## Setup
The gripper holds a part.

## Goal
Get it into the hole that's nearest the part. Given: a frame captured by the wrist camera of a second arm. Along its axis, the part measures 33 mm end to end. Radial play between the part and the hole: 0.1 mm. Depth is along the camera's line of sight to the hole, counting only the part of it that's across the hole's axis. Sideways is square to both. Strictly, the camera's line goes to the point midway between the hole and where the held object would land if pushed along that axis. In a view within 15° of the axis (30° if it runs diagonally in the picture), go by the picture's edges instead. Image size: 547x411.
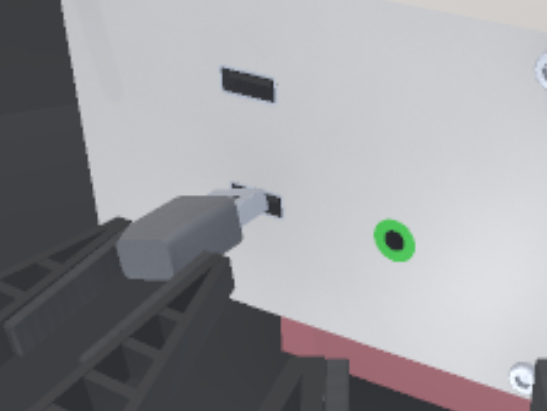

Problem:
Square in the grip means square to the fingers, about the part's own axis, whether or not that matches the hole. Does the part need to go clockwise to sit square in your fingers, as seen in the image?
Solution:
Yes

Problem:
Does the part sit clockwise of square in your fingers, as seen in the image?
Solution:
No

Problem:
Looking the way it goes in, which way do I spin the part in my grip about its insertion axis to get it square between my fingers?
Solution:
Clockwise

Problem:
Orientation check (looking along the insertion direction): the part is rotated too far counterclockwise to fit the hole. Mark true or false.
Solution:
True

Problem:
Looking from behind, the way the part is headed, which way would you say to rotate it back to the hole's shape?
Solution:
Clockwise.

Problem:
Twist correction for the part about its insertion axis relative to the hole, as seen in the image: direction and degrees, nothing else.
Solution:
clockwise 14°

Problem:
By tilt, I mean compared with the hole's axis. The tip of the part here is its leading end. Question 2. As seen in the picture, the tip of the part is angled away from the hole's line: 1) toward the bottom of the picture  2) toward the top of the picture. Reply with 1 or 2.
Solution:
1

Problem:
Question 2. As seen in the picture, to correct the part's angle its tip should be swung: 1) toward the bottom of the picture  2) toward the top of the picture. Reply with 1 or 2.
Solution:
2

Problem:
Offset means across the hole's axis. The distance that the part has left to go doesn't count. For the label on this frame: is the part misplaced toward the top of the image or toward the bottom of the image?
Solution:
Top

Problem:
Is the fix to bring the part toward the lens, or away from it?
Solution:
Away from the lens, 1.9 mm.

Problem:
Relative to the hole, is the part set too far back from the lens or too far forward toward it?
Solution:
Too far forward toward the lens, 1.9 mm.

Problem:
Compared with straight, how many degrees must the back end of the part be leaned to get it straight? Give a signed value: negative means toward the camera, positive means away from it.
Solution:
+8°
